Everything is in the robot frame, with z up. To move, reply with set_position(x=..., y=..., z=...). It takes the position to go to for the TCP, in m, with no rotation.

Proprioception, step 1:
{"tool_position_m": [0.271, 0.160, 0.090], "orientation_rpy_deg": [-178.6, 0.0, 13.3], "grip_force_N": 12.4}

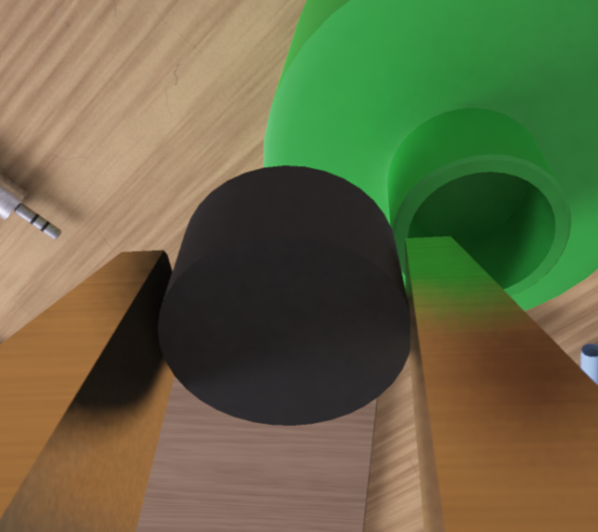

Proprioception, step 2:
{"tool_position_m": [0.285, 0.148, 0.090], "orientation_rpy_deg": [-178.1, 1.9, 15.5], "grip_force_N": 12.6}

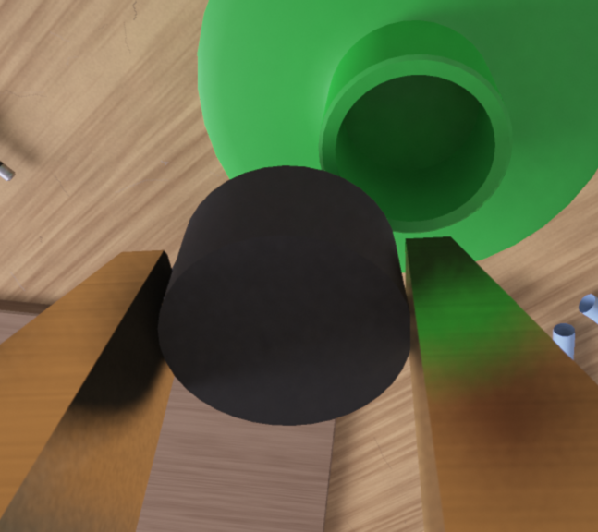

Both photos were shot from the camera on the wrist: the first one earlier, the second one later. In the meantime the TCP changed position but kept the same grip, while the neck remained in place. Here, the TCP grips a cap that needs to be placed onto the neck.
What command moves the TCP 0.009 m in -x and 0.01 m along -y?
set_position(x=0.276, y=0.138, z=0.090)
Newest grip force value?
12.6 N
